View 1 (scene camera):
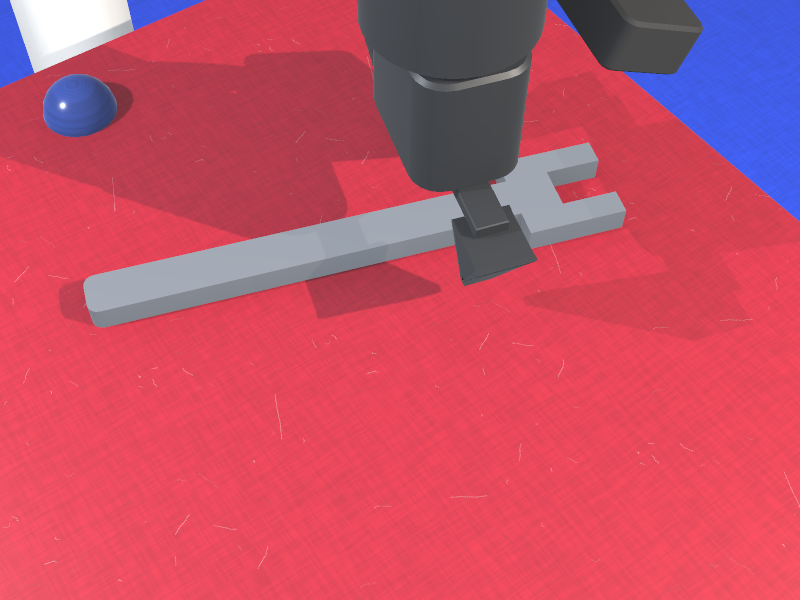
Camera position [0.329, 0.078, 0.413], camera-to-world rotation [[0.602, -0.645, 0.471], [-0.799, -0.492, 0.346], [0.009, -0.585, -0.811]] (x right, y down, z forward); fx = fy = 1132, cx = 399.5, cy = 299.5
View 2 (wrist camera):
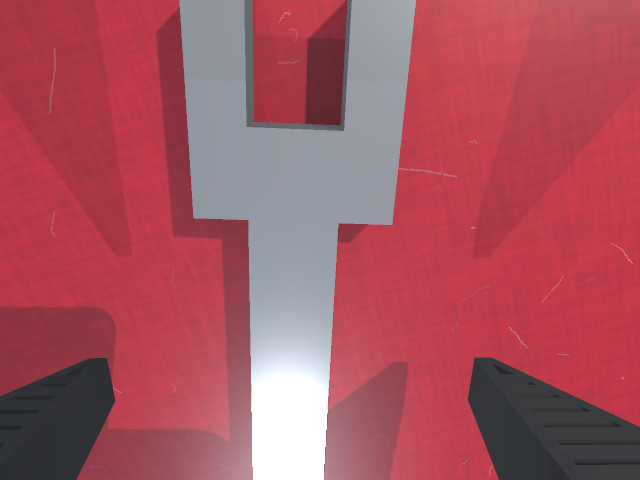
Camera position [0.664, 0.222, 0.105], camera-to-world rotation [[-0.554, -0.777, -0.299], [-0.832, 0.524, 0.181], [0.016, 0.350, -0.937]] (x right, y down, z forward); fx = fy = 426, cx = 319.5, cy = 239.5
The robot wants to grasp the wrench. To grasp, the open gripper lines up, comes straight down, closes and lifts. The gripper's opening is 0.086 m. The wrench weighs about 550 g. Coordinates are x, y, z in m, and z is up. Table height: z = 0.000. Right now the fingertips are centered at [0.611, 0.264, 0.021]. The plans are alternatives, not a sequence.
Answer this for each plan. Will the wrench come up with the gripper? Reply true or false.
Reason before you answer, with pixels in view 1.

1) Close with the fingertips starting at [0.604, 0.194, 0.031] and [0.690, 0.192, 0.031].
Open fingertips: [562, 274] and [667, 158]
Their height above the table: 0.031 m
Way in: clear.
Between the pads: nothing. They close 0.019 m short of it.
Answer: false

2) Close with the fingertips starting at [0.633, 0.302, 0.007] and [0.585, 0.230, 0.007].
Open fingertips: [402, 158] and [464, 294]
Their height above the table: 0.007 m
Way in: clear.
The fingers overlap it by 0.005 m from their tips.
Width at the pads: 0.020 m
Once gripped, the pads press on it head-on.
Weight: about 550 g
Center of mass: [381, 235], 0.025 m horizontally from the middle of where it's gripped
The pads can hold that.
Answer: true

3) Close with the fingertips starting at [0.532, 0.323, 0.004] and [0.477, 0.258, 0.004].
Open fingertips: [229, 271] and [258, 434]
Their height above the table: 0.004 m
Way in: a finger hits the wrench at [240, 251].
Answer: false

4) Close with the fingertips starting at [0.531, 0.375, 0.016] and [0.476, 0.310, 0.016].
Open fingertips: [140, 202] and [159, 355]
Their height above the table: 0.016 m
Way in: clear.
Between the pads: nothing. They close 0.004 m short of it.
Answer: false

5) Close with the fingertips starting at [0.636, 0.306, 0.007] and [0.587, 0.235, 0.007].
Open fingertips: [397, 151] and [459, 285]
Their height above the table: 0.007 m
Way in: clear.
The fingers overlap it by 0.005 m from their tips.
Width at the pads: 0.020 m
Once gripped, the pads press on it head-on.
Weight: about 550 g
Center of mass: [381, 235], 0.024 m horizontally from the middle of where it's gripped
The pads can hold that.
Answer: true
